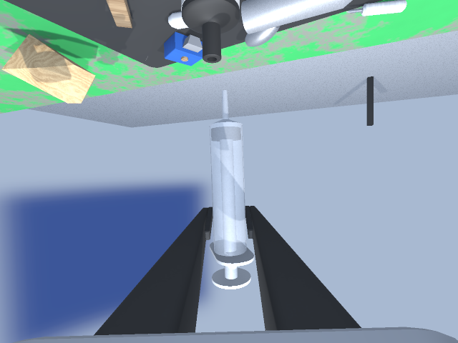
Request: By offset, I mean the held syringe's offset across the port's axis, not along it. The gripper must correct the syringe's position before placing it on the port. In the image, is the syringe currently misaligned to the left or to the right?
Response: To the right

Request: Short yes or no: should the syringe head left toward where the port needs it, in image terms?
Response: Yes

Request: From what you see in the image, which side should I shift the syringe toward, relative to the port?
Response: The left

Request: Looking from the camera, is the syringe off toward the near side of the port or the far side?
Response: Far side

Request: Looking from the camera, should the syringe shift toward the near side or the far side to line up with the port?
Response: Near side
